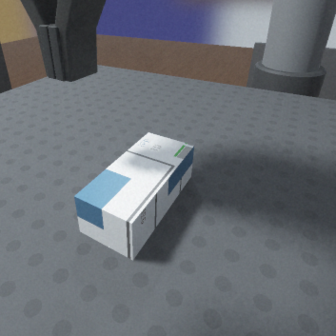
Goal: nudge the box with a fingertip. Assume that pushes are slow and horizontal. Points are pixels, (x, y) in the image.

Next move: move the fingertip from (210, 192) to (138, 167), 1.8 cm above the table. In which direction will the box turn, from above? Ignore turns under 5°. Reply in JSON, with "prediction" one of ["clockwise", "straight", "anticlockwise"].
{"prediction": "anticlockwise"}
